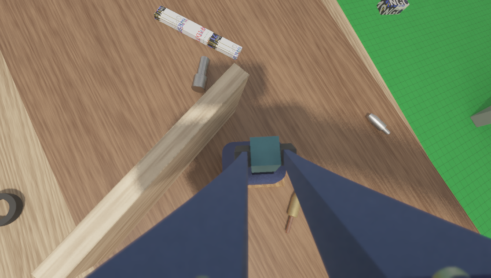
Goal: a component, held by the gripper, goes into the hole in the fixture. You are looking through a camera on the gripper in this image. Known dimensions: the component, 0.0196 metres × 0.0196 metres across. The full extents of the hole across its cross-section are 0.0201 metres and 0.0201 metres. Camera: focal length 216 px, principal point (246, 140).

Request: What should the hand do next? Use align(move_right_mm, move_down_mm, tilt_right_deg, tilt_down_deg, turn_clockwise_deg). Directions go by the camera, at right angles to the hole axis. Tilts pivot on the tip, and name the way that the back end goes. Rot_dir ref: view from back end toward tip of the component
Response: align(0.0, 0.2, 0, 0, 0)

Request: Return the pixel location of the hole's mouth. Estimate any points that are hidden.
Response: (262, 163)

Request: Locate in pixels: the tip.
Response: (262, 160)

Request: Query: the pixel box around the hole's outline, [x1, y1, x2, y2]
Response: [250, 152, 273, 174]

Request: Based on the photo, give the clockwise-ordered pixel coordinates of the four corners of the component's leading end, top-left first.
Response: (250, 149), (273, 148), (275, 171), (251, 172)

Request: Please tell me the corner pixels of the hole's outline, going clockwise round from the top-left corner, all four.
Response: (250, 153), (272, 152), (273, 173), (251, 174)

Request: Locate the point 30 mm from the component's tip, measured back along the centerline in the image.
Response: (264, 153)

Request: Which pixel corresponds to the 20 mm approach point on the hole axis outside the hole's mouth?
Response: (263, 159)

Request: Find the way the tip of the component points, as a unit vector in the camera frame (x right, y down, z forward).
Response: [0.03, 0.25, 0.97]

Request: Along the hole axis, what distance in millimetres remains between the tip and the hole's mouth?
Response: Can't tell exactly from nearly end-on: roughly 0 to 20 mm. A side view would settle it.

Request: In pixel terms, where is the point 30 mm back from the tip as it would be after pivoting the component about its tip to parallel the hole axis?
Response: (264, 153)

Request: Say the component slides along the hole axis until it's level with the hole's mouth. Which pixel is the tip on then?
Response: (262, 163)
